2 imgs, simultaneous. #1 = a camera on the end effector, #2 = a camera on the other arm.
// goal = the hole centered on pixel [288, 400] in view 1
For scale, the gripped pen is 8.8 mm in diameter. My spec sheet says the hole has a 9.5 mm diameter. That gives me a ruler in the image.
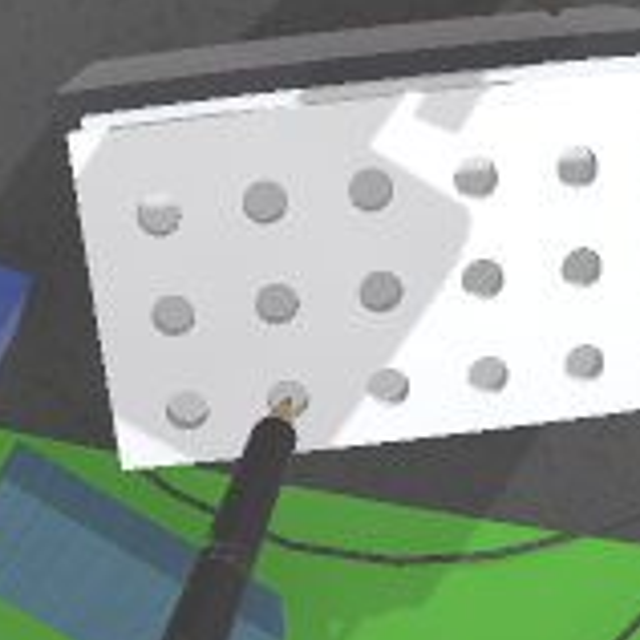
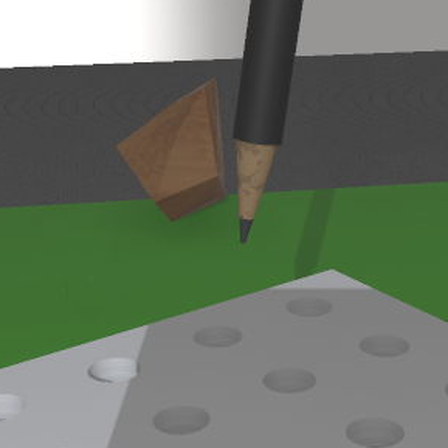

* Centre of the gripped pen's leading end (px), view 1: [288, 398]
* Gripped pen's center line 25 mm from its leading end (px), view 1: [268, 452]
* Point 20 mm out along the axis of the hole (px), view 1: [291, 437]
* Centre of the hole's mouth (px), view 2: [217, 336]
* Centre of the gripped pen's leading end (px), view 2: [242, 242]
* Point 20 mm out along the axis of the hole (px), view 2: [214, 238]
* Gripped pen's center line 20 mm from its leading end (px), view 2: [258, 131]
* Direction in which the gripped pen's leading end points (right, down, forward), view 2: [-0.15, 0.95, 0.28]
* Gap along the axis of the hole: 22 mm
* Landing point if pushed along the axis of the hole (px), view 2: [245, 354]
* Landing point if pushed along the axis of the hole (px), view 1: [284, 360]
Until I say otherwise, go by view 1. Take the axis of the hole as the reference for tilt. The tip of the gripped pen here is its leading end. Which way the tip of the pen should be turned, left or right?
It should be turned to the left.
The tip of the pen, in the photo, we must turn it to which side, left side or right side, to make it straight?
left
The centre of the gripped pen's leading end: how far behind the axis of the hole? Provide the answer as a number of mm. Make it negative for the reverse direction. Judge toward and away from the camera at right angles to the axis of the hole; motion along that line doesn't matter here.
-9
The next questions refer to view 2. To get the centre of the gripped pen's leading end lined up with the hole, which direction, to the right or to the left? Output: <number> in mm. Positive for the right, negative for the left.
-5
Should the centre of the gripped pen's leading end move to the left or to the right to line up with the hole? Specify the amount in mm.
5 mm left
